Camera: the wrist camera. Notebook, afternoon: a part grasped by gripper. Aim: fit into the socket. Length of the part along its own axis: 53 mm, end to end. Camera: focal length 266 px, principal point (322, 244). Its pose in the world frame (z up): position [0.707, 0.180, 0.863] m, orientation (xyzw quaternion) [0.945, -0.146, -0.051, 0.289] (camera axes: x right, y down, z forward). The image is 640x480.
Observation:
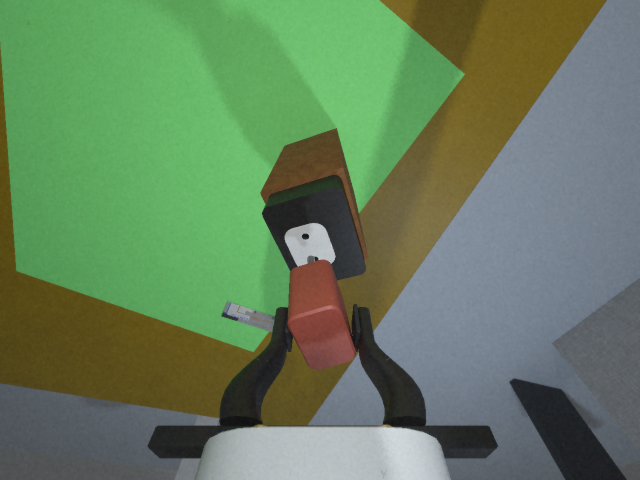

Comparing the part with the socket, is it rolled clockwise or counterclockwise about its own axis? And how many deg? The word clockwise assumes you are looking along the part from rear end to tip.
1° clockwise

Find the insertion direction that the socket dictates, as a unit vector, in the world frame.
[0.00, 0.00, -1.00]

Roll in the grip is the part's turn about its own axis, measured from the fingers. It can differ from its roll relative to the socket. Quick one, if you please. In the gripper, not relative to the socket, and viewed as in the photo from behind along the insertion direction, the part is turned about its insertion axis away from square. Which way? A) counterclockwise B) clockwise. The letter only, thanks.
A

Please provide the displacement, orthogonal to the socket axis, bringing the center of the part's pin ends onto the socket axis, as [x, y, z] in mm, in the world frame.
[-3.4, 3.0, 0.0]

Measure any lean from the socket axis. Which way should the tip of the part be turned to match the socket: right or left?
Right

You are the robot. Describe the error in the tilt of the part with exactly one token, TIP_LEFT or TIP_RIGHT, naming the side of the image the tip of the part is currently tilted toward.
TIP_LEFT

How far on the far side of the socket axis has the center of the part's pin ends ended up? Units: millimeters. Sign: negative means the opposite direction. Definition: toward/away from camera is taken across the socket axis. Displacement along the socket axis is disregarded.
+1.5

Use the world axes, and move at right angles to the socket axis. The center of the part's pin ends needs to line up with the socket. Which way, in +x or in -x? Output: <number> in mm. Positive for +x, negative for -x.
-3.4

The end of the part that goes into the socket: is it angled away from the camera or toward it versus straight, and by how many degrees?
Away from the camera, 7°

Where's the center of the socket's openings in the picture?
(310, 248)

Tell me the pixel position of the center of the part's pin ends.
(315, 271)

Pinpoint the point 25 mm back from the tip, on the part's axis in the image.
(318, 298)

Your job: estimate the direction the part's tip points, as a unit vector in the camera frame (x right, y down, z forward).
[-0.08, -0.47, 0.88]

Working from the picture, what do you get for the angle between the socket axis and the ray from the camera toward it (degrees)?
35

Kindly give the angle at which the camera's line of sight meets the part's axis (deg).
34

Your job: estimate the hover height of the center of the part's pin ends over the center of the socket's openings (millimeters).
21.0

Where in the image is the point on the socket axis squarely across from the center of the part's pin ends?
(308, 268)

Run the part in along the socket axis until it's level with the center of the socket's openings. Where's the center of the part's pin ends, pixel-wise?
(316, 250)
